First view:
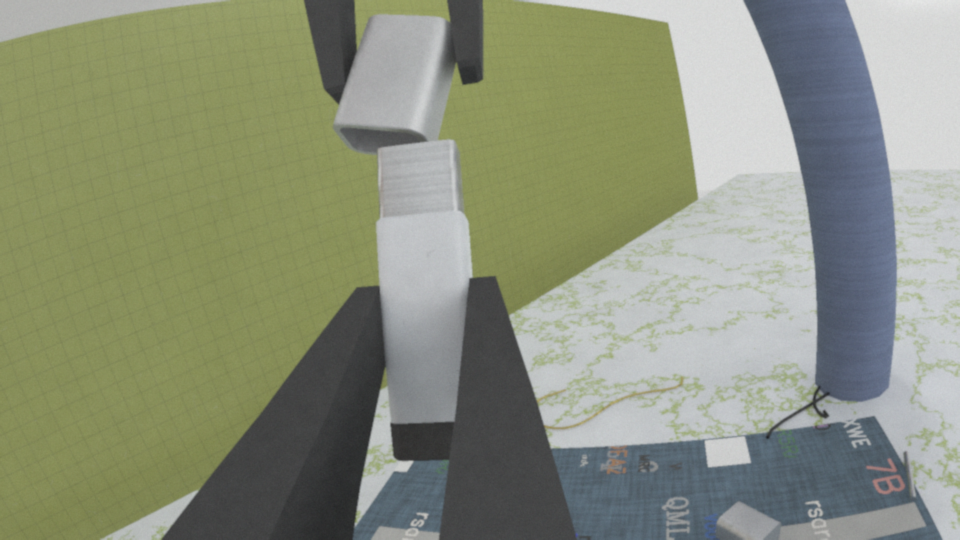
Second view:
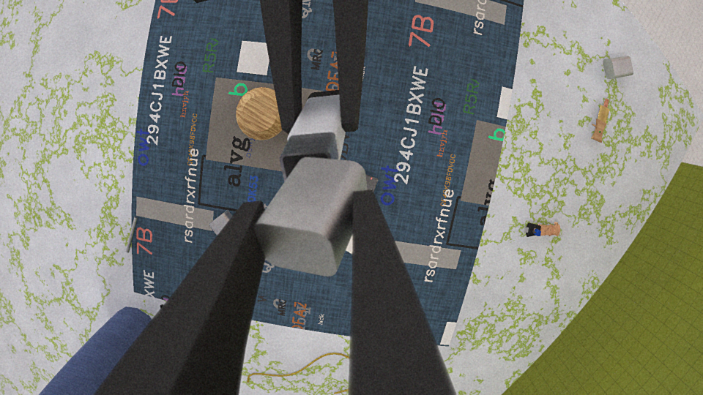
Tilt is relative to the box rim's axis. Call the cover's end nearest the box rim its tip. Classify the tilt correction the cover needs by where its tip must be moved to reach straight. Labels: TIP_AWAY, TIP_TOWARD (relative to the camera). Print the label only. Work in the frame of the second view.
TIP_AWAY

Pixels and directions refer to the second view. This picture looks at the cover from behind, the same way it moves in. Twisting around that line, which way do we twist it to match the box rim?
Counterclockwise.

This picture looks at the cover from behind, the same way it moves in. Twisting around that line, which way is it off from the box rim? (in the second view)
Clockwise.

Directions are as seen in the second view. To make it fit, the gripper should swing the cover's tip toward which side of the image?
Left

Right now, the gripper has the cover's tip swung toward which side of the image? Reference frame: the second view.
Right

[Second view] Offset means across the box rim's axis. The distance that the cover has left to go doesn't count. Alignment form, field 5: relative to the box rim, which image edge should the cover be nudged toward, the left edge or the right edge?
Left edge

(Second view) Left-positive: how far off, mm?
-9.2 mm
